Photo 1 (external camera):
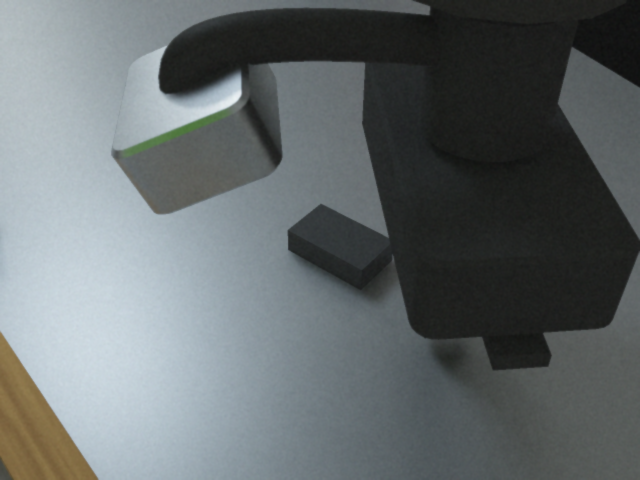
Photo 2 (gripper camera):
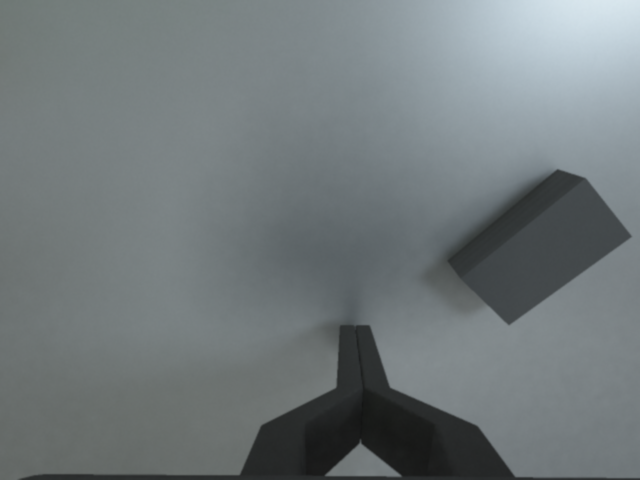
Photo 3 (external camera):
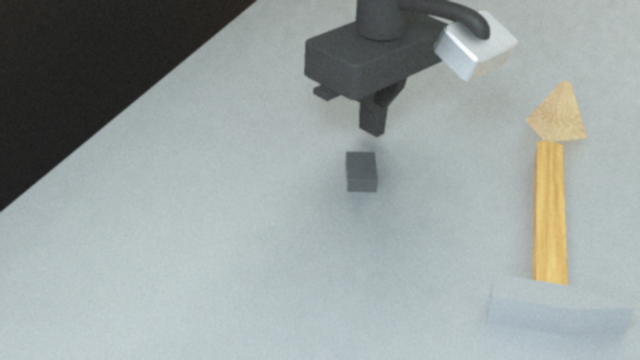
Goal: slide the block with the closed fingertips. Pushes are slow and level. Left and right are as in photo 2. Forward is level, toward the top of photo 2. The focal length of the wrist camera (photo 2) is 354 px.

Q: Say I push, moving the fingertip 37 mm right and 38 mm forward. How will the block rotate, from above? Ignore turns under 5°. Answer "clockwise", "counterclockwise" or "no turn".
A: clockwise

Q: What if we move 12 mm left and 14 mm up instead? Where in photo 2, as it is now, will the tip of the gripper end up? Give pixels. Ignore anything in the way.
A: [316, 382]

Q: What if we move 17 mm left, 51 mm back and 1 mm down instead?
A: [305, 455]

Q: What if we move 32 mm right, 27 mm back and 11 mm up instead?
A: [448, 440]
